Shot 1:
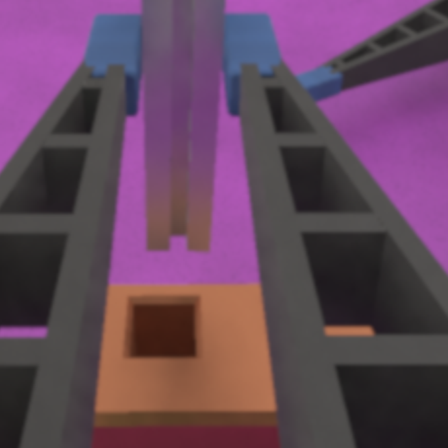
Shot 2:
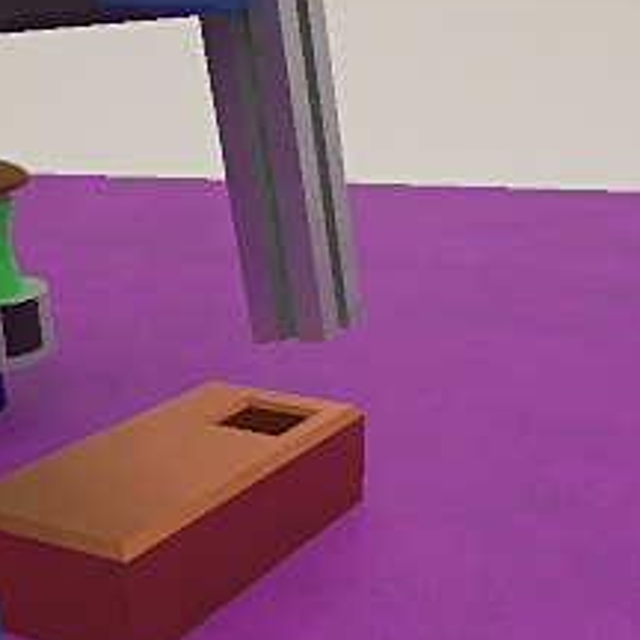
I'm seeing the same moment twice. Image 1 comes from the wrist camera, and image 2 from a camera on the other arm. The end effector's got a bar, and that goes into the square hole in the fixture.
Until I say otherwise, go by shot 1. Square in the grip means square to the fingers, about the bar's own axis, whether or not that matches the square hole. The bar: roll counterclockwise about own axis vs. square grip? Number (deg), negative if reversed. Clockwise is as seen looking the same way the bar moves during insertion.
0
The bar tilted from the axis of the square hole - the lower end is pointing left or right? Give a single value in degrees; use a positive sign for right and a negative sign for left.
-1
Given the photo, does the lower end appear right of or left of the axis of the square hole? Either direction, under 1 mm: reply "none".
right
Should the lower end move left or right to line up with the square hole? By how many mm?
3.9 mm left
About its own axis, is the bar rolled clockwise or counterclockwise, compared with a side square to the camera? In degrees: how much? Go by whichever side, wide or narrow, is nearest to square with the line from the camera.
1 deg counterclockwise
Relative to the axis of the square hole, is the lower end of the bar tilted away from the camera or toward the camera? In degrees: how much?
9 deg away
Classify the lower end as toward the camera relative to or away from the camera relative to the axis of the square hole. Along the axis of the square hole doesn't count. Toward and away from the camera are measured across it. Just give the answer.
away
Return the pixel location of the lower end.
(178, 225)
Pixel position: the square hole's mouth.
(163, 325)
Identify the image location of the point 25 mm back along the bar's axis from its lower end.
(179, 152)
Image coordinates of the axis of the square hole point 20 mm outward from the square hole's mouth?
(162, 262)
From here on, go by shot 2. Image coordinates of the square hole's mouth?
(261, 416)
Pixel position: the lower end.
(309, 332)
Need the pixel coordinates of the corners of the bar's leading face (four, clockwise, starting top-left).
(253, 343), (294, 324), (363, 322), (325, 341)
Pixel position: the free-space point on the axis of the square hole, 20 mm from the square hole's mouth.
(259, 315)
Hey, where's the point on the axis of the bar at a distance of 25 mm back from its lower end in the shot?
(288, 188)
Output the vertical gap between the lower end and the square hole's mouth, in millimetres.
19.1
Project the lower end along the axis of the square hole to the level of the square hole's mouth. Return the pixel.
(309, 431)
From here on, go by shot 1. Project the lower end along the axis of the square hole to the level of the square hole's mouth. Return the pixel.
(178, 283)
